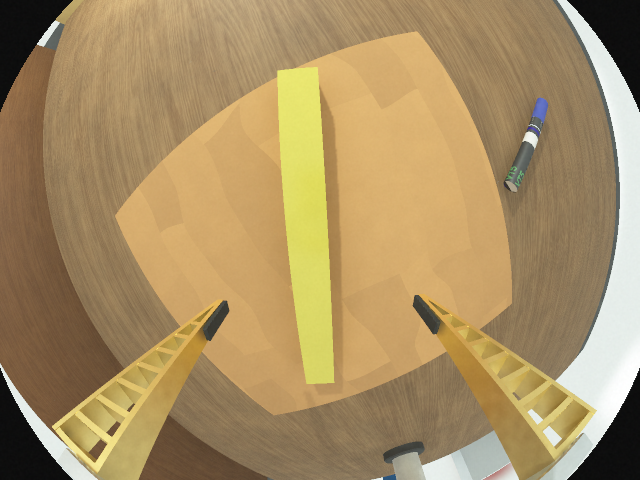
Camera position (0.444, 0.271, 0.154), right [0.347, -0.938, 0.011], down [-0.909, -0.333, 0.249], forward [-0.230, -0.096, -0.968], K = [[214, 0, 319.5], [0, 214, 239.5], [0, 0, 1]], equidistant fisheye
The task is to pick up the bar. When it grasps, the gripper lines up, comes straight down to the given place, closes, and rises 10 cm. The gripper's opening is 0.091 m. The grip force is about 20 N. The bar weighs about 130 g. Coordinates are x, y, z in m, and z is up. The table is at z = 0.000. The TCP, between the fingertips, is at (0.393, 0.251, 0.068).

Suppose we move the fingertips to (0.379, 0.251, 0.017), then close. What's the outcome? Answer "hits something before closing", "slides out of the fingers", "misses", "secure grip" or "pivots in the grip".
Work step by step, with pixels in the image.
Open fingertips: (251, 284) and (376, 281)
Their height above the table: 0.017 m
Way in: clear.
The fingers overlap it by 0.003 m from their tips.
Width at the pads: 0.025 m
Once gripped, the pads press on it head-on.
Weight: about 130 g
Center of mass: (309, 253), 0.021 m horizontally from the middle of where it's gripped
The pads can hold that.
Answer: secure grip
